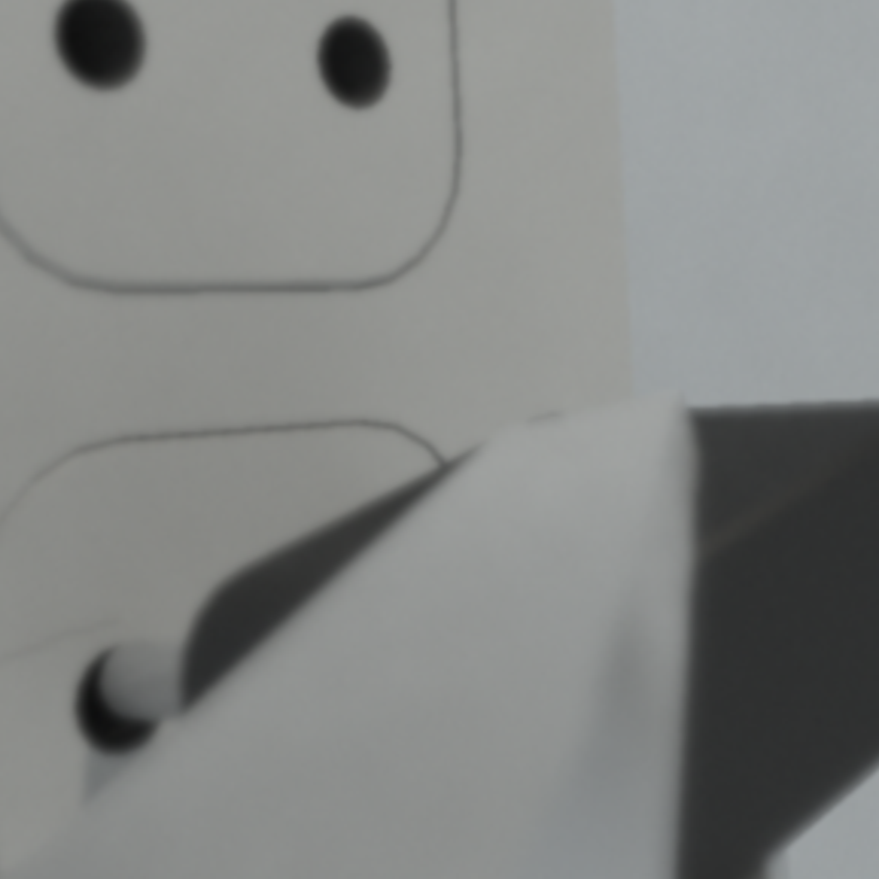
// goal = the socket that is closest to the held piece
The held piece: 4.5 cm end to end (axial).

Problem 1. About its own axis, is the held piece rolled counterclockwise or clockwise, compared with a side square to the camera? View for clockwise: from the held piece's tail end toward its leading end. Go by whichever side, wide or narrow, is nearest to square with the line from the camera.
counterclockwise
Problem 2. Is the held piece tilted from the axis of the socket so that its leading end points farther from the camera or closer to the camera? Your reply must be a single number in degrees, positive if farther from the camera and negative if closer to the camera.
0
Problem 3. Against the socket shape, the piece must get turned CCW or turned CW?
CW
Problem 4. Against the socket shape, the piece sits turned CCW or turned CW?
CCW
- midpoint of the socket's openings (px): [257, 675]
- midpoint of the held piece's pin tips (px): [257, 609]
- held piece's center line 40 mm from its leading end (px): [764, 628]
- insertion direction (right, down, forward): [-0.79, 0.09, 0.60]
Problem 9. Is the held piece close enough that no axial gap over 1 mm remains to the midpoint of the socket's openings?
yes
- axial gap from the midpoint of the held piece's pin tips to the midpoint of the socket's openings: 0.2 mm
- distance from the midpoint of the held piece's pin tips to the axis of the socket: 3.9 mm
